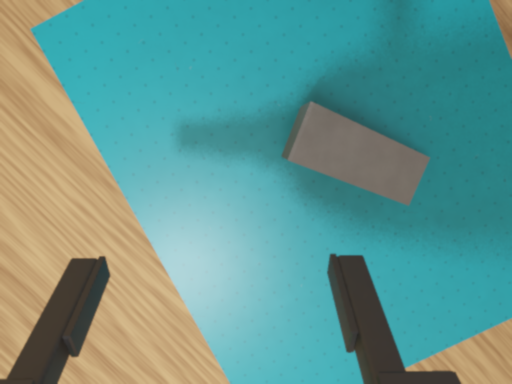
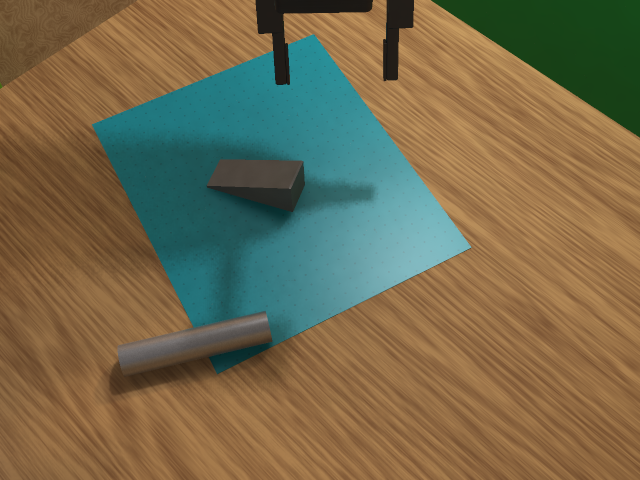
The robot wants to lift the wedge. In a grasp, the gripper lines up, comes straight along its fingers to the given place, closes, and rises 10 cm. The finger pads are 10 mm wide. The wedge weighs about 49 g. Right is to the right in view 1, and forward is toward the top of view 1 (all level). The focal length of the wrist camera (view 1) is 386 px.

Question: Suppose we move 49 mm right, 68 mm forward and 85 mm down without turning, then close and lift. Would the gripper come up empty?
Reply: Yes

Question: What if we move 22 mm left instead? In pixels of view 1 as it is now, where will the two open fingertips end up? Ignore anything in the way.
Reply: (46, 265) and (267, 263)

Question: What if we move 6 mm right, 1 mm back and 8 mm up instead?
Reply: (119, 275) and (351, 272)

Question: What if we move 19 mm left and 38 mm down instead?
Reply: (95, 237) and (269, 235)

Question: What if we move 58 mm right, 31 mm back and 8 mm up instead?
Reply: (274, 358) and (495, 354)

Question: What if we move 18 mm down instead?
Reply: (124, 250) and (318, 248)

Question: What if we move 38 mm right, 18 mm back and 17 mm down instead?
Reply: (221, 294) and (411, 291)

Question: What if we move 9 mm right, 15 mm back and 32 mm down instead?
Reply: (156, 272) and (332, 270)
